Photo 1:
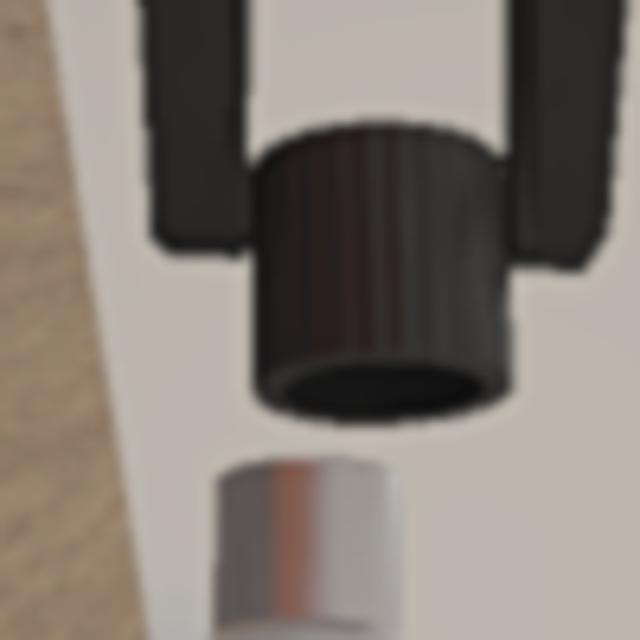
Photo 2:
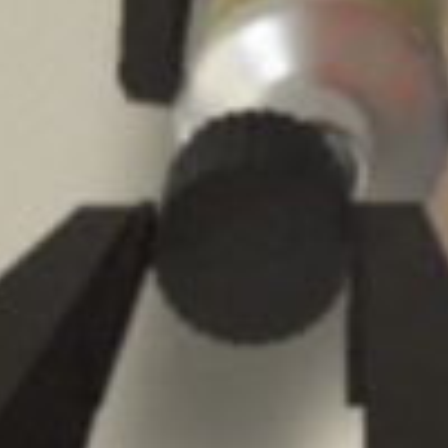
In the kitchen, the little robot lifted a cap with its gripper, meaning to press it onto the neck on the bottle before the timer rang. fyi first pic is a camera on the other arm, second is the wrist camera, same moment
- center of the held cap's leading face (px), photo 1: (384, 391)
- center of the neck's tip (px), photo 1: (310, 480)
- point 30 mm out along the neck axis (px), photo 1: (314, 76)
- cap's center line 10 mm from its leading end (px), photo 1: (379, 255)
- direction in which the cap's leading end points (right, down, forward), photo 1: [0.04, 0.98, -0.21]
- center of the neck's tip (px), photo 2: (308, 176)
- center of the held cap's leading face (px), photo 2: (256, 193)
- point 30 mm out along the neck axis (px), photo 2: (295, 297)
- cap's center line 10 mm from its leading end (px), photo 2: (253, 230)
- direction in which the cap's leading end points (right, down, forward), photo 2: [-0.04, -0.32, 0.95]
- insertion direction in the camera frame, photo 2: [0.00, -0.32, 0.95]
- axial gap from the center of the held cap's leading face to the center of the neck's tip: 6.4 mm
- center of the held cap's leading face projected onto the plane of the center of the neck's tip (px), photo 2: (261, 171)
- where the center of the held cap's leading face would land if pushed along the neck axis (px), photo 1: (383, 480)

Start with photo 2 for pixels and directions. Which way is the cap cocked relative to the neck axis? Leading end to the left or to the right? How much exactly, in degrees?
left, 2.0°
